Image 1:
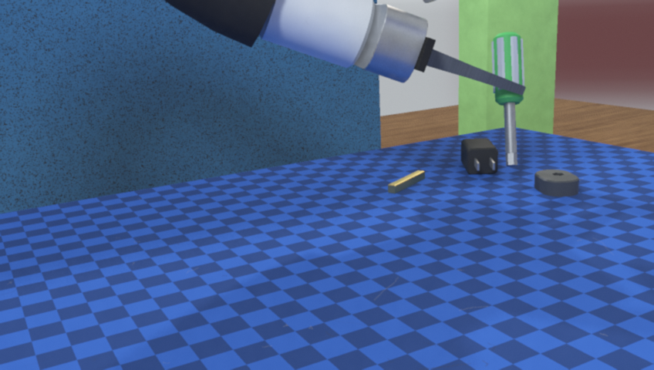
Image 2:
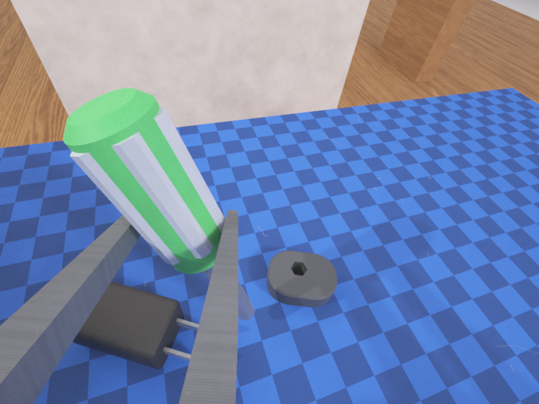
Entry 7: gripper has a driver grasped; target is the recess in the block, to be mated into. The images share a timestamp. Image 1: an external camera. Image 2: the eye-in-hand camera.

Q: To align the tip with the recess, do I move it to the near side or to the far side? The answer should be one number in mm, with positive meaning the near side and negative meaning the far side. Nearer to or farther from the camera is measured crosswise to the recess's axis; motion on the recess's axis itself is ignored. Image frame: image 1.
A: +12.8
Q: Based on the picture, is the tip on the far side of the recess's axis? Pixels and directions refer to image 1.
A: yes
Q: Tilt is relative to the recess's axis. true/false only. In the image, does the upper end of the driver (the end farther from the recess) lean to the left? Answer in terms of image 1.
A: true
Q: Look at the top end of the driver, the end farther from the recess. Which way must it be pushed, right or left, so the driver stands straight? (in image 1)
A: Right
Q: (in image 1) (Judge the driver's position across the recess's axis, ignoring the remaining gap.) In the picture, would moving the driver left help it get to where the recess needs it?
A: No
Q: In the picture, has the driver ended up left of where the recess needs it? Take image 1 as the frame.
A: Yes
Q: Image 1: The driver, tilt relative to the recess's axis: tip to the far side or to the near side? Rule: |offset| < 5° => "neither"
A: near side
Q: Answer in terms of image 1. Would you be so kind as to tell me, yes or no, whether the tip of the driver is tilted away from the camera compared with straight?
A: No
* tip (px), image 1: [511, 166]
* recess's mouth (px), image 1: [558, 174]
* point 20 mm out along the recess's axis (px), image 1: [559, 149]
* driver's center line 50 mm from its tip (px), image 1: [509, 105]
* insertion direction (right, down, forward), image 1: [0.05, 0.96, 0.27]
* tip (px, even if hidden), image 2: [246, 312]
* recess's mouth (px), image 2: [298, 268]
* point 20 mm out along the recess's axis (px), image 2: [305, 249]
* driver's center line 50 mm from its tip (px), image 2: [205, 252]
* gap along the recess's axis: 2.6 mm
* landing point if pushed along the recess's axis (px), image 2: [246, 314]
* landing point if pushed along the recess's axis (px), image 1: [511, 169]
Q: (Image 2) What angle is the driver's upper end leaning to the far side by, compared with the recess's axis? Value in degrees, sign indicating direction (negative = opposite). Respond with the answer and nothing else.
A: 0
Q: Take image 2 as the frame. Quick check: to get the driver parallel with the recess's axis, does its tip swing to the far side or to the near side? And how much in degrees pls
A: 0°
